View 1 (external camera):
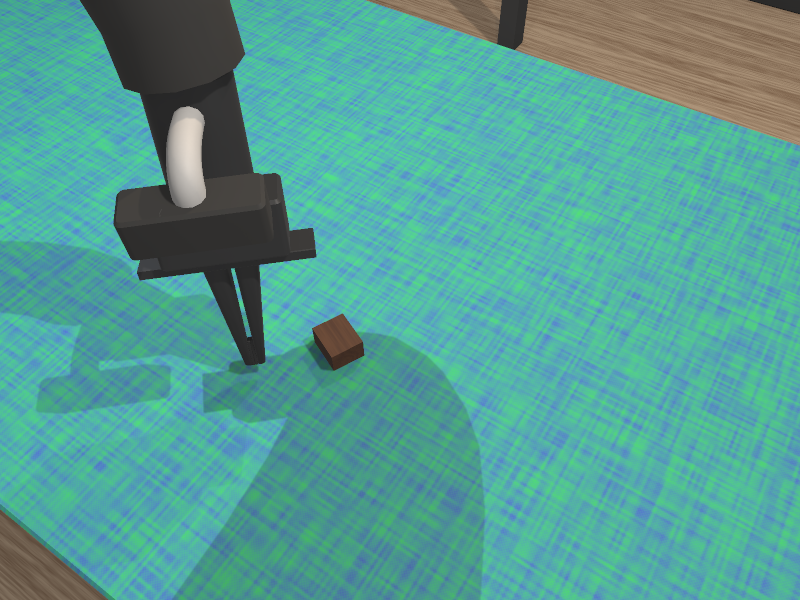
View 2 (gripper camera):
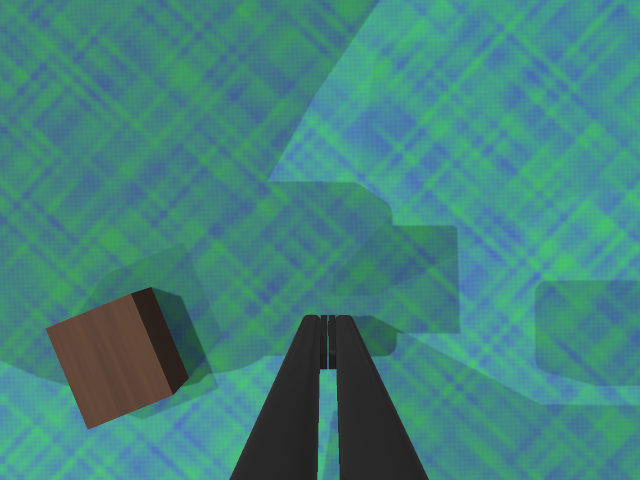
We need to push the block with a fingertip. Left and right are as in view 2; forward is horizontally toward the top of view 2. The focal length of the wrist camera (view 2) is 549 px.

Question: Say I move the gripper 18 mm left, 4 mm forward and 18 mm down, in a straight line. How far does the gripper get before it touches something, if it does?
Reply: About 15 mm

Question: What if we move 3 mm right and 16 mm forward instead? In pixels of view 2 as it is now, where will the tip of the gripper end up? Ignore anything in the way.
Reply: (341, 257)
